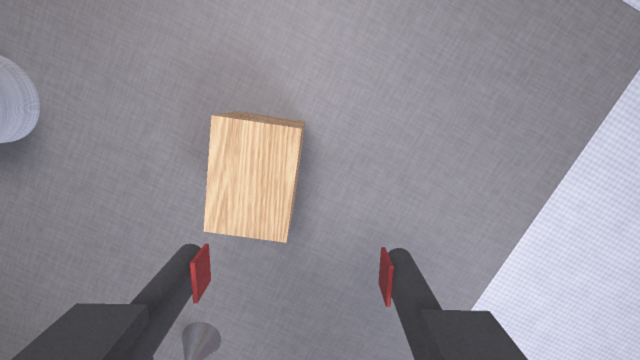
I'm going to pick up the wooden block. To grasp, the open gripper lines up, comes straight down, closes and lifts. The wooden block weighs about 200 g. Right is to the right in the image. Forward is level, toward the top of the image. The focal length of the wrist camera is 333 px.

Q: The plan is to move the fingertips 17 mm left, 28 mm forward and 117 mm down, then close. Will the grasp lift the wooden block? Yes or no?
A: No

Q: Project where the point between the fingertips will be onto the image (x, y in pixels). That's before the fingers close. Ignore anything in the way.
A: (283, 165)

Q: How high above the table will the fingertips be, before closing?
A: 18 mm

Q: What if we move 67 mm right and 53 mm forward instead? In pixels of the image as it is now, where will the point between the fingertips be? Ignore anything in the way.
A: (432, 162)

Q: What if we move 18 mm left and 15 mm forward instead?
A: (259, 237)

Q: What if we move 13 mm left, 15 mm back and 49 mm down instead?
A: (281, 248)

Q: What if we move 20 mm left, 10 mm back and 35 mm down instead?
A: (267, 251)

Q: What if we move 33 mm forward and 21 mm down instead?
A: (296, 191)

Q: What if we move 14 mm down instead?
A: (296, 251)

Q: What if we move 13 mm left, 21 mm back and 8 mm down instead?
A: (273, 290)

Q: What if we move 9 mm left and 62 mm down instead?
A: (288, 219)
